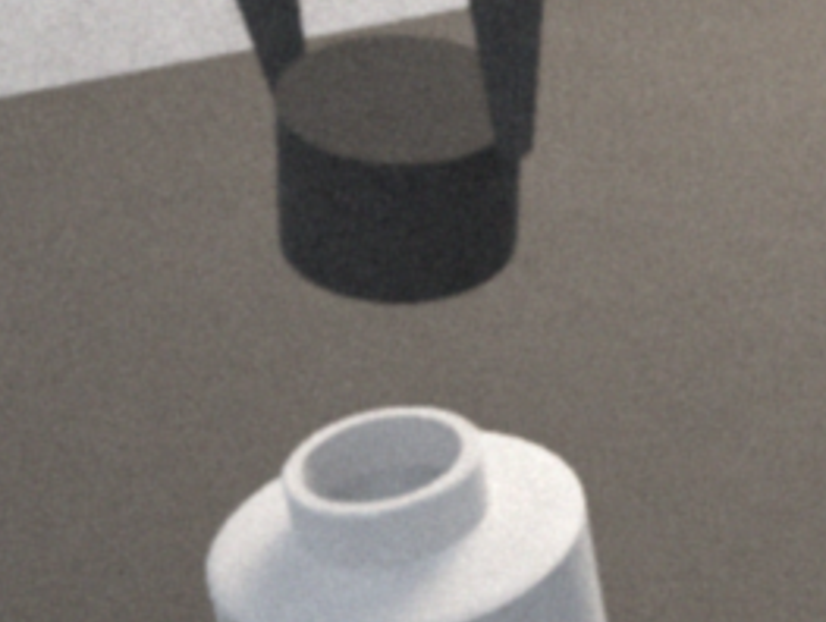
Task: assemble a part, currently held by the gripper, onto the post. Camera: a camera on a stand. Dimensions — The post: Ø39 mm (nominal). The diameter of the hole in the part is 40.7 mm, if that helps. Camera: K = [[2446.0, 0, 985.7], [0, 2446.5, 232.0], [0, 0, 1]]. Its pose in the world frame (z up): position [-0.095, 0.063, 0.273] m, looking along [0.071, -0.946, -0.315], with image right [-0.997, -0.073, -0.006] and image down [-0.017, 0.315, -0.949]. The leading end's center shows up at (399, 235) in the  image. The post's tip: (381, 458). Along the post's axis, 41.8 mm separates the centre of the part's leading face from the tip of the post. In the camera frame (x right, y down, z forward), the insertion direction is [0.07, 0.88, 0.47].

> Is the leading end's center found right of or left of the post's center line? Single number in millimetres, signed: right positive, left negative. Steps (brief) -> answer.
Leading end at (399, 235), post at (381, 458)
Gap along the axis ≈ 41.8 mm
Pushed straight on, it lands at (436, 418)
Its miss has a component of 62.1 px right
Scale that way ≈ 5.17 px/mm
Offset = 62.1 / 5.17 = 12.0 mm
Answer: 12.0
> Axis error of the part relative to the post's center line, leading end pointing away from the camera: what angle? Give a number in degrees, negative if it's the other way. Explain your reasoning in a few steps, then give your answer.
If it were straight, the part would be seen about 64° from end-on
It's seen about 55° from end-on
Its tail end leans 64 - 55 = 9° towards the camera, so its leading end points away from the camera
Answer: 9
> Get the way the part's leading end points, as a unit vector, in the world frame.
[0.17, -0.26, -0.95]
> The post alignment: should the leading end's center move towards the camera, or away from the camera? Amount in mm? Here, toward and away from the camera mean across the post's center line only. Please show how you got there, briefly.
Leading end at (399, 235), post at (381, 458)
Gap along the axis ≈ 41.8 mm
Pushed straight on, it lands at (436, 418)
Its miss has a component of 27.3 px away from the camera
Scale that way ≈ 2.56 px/mm
Offset = 27.3 / 2.56 = 10.7 mm
Answer: Towards, 10.7 mm
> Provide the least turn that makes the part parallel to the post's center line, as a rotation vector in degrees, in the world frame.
[6, 12, -2]
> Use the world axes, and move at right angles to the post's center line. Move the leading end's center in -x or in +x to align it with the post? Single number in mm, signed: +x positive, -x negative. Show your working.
Move right ≈ -12.0 mm, along [-0.93, -0.36, 0.11]
Move away from the camera ≈ -10.7 mm, along [0.37, -0.92, 0.14]
x: -12.0 × -0.93 + -10.7 × 0.37 = 7.2 mm
Answer: 7.2
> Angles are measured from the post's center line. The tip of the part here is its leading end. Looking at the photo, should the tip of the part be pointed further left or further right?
It should be pointed further right.
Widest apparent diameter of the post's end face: 196 px
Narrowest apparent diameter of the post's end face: 97 px
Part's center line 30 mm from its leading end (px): (400, 104)
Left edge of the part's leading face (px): (278, 243)
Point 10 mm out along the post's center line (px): (372, 415)
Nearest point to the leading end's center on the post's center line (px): (340, 272)
